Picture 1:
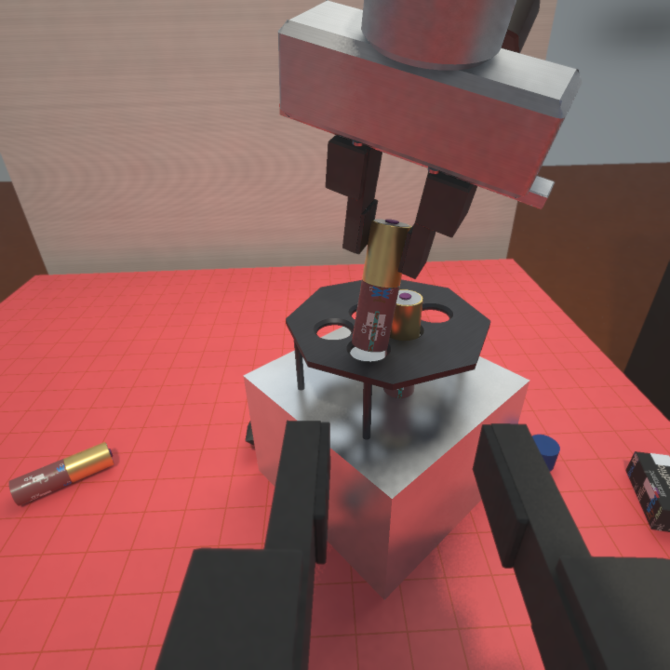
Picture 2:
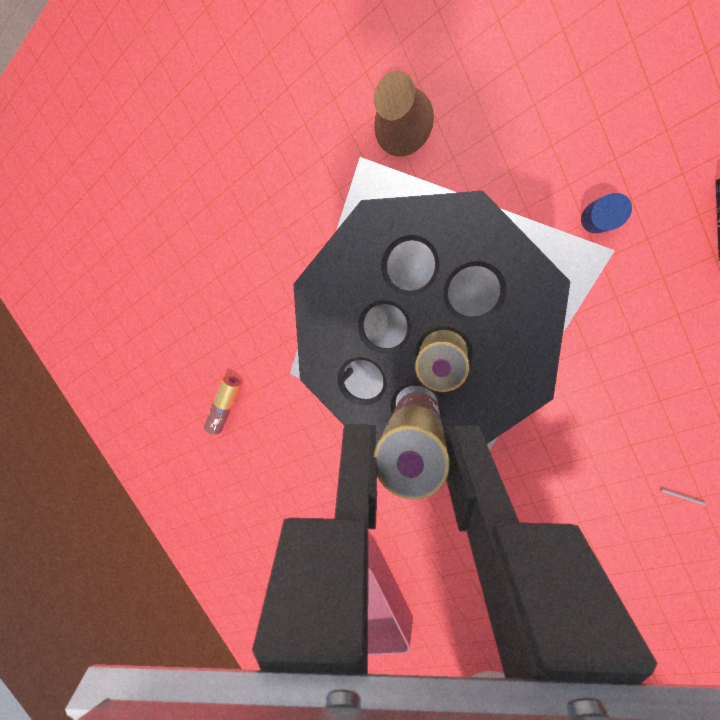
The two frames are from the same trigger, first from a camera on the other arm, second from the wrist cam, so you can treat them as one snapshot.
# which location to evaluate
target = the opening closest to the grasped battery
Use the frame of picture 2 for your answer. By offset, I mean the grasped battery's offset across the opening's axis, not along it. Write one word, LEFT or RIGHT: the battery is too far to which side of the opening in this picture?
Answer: RIGHT
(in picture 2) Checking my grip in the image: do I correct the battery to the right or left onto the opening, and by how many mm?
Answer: Left, 1 mm
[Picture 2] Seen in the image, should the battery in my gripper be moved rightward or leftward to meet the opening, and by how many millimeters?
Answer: Leftward, 1 mm
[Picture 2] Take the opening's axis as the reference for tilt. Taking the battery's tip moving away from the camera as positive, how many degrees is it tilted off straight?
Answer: 13°
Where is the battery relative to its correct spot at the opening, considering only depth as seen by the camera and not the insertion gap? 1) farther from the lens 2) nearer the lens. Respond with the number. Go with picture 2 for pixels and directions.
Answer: 1
